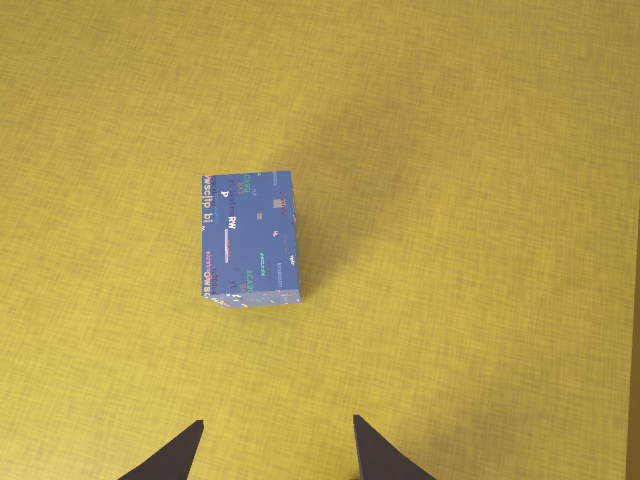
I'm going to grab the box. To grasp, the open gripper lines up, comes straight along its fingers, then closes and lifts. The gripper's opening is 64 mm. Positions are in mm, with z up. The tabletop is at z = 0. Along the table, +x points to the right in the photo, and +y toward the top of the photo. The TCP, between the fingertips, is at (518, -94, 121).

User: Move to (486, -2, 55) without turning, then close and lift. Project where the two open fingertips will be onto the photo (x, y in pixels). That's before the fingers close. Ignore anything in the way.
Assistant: (192, 251) and (292, 248)

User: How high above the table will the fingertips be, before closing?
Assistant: 55 mm

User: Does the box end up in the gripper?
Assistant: No
